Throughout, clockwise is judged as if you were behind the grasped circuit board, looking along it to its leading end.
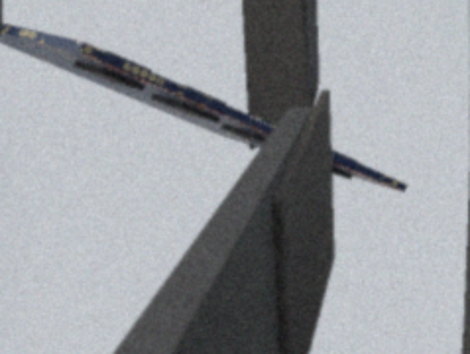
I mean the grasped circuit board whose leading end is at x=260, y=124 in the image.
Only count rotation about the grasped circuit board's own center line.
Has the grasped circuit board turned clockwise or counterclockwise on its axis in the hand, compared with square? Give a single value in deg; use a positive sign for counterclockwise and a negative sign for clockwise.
9

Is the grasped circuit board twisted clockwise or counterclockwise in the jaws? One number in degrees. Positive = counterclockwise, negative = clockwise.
9
